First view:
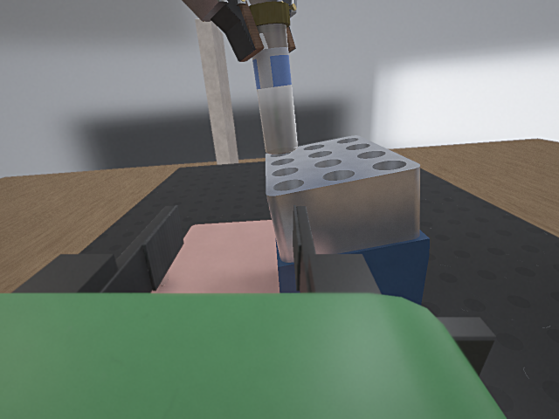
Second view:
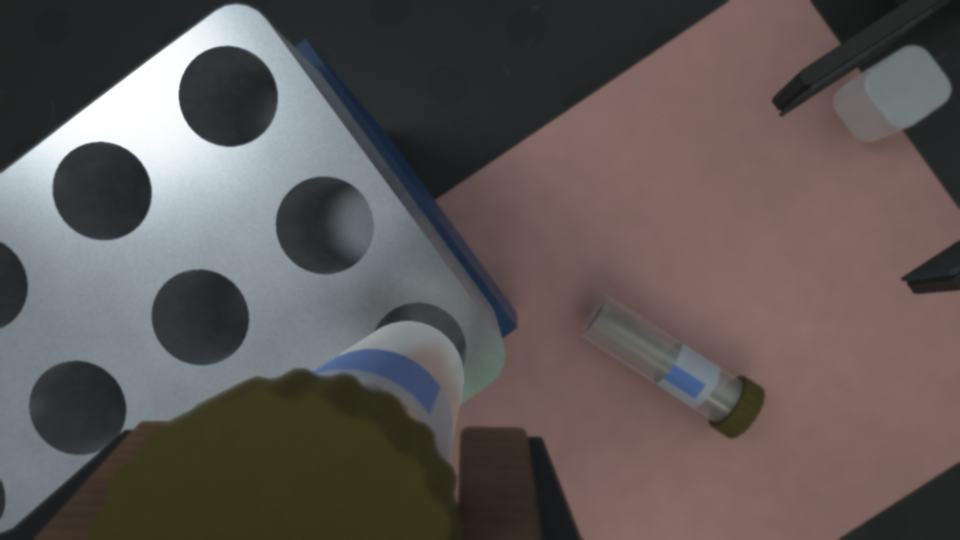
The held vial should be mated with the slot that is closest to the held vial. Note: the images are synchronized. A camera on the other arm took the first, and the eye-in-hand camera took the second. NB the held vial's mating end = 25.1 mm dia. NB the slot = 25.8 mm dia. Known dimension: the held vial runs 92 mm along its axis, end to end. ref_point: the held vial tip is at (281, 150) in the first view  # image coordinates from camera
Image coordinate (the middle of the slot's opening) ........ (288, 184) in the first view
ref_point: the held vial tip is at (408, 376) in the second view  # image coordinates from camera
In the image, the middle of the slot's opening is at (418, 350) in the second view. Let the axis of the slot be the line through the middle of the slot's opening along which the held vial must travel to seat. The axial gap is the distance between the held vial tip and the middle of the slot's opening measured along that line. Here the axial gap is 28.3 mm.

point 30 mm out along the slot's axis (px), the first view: (281, 148)
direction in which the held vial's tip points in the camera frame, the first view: [0.12, 0.91, 0.40]
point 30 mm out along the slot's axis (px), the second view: (407, 377)
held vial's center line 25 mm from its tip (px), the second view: (391, 400)
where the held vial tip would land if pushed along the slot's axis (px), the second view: (418, 351)
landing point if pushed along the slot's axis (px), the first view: (288, 184)

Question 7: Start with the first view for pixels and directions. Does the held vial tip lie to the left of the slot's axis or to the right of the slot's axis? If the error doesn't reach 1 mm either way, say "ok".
ok

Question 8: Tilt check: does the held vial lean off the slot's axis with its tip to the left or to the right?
left

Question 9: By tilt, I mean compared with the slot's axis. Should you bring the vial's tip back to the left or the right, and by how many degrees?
The right, 4°

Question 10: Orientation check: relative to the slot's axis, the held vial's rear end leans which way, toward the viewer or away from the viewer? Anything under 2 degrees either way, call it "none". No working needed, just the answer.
none
